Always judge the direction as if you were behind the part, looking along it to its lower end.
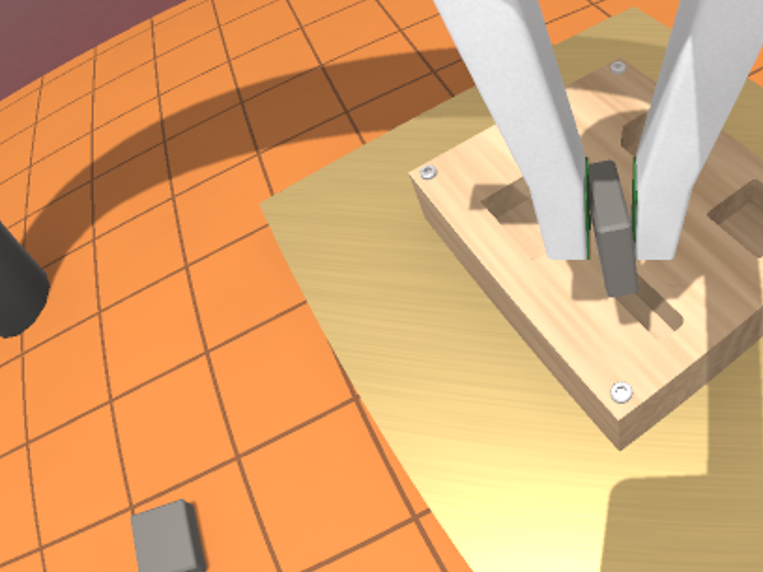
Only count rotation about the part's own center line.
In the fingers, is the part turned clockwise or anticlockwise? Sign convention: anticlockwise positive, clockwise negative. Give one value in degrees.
10
